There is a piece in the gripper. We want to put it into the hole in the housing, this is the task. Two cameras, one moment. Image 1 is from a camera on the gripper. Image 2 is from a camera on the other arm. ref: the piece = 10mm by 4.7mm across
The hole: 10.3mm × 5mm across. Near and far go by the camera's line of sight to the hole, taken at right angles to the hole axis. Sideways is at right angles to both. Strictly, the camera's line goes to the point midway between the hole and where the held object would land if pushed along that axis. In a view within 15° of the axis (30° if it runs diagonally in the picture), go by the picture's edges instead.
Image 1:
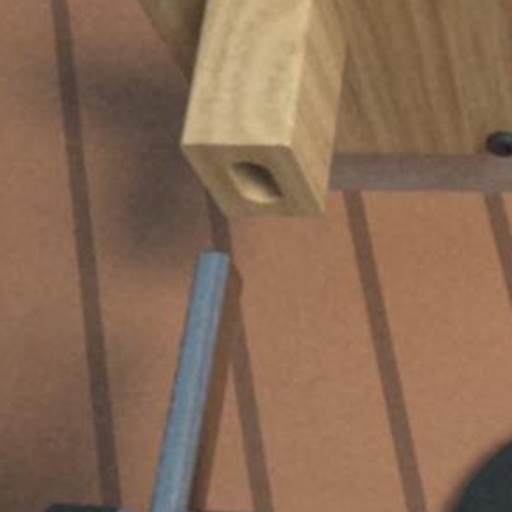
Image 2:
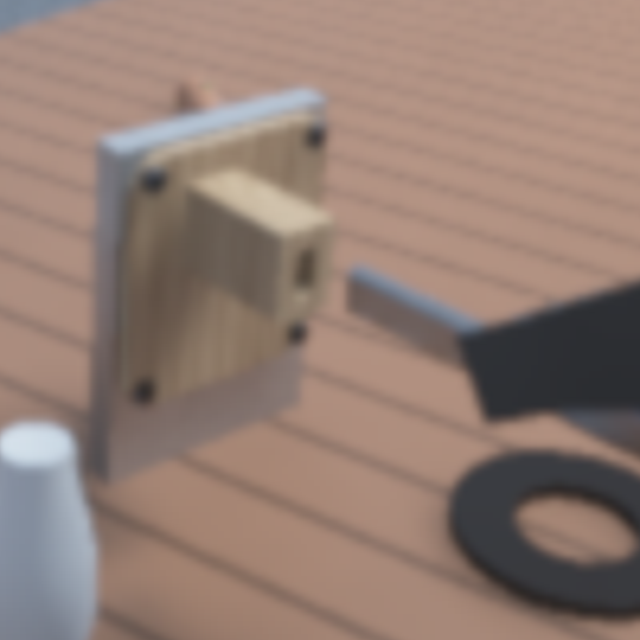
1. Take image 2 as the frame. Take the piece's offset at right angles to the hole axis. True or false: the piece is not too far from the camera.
True
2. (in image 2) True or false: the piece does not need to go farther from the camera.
False
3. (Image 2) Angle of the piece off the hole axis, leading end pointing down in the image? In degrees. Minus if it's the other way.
+2
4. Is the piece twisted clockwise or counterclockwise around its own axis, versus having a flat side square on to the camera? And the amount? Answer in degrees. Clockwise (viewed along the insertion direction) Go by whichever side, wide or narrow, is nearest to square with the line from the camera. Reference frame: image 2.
Can't tell exactly from this view: somewhere between 24 degrees counterclockwise and 71 degrees counterclockwise. I'd look again from closer, or from another side.
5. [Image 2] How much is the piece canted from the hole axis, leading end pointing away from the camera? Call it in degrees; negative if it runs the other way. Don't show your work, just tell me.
+1
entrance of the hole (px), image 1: (255, 182)
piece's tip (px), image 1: (221, 265)
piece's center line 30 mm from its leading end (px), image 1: (181, 489)
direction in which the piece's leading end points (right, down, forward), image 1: [0.05, -0.92, 0.39]
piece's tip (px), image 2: (352, 287)
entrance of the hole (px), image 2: (306, 271)
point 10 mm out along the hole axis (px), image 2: (342, 291)
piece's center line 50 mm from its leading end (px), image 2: (568, 394)
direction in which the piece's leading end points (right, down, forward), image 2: [-0.63, -0.30, 0.72]
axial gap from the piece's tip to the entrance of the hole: 14.0 mm
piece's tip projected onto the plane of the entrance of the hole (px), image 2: (301, 259)
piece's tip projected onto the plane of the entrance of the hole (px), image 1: (236, 171)
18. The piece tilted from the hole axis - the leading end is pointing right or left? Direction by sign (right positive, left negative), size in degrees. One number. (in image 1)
+1
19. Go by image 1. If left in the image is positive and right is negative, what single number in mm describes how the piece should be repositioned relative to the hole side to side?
-2.7 mm
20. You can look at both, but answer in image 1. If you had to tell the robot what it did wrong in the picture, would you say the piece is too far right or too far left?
I'd say it's too far left.
